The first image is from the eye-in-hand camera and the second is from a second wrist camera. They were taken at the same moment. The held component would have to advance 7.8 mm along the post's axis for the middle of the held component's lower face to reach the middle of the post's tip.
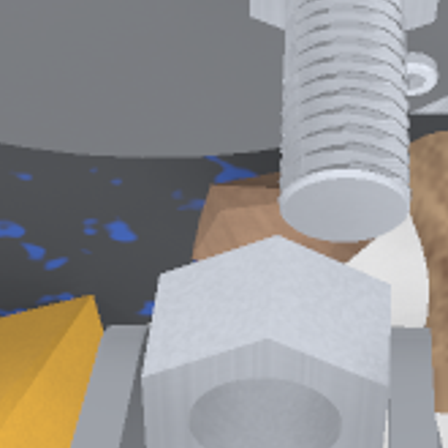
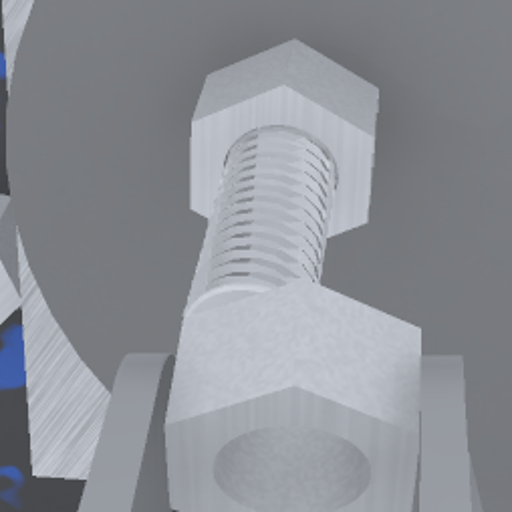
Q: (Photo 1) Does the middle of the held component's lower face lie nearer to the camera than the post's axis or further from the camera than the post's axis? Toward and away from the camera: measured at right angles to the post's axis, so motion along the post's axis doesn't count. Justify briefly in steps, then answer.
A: Photo 1: leading end at (275, 318), post at (345, 211)
Photo 2: leading end at (302, 362), post at (245, 338)
Let g be the gap along the axis, d the offset away from photo 1's camera, and s the offset to the right in photo 1
s ≈ -5.9 mm
In photo 1 it looks 9.0 mm out along the axis: 0.86 g + 0.51 d + 0.01 s = 9.0
In photo 2 it looks 1.1 mm out along the axis: 0.67 g - 0.73 d + 0.12 s = 1.1
Solving: g = 7.8 mm, d = 4.7 mm
=> further
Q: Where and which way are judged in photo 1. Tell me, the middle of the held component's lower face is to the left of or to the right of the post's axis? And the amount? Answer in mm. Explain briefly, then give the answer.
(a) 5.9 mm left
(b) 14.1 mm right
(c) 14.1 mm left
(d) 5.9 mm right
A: Leading end at (275, 318), post at (345, 211)
Gap along the axis ≈ 7.8 mm
Pushed straight on, it lands at (278, 237)
Its miss has a component of 66.6 px to the left
Scale that way ≈ 11.27 px/mm
Offset = 66.6 / 11.27 = 5.9 mm
=> a
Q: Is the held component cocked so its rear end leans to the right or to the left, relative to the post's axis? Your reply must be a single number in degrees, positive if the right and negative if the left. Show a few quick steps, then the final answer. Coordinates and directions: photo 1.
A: Leading end at (275, 318)
10 mm back along its center line: (265, 422)
If it were straight, that would be at (270, 433)
The difference has a component of 4.7 px to the left
At about 12.47 px/mm, that's 4.7 / 12.47 = 0.4 mm
Its rear end leans asin(0.4 / 10) = 2° that way, so its leading end points to the right
=> -2
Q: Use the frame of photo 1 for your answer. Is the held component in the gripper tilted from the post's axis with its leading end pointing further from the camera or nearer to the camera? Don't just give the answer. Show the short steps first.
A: If it were straight, the held component would be seen about 64° from end-on
It's seen about 53° from end-on
Its rear end leans 64 - 53 = 11° nearer to the camera, so its leading end points further from the camera
=> further
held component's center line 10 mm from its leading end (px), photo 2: (292, 470)
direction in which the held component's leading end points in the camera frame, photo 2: [-0.01, -0.61, 0.80]
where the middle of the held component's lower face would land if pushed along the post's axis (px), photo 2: (311, 301)
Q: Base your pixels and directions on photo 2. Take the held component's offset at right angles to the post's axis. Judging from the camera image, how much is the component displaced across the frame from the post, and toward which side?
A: 5.2 mm toward the right
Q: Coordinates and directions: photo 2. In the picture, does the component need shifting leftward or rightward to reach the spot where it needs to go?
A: It needs shifting leftward.
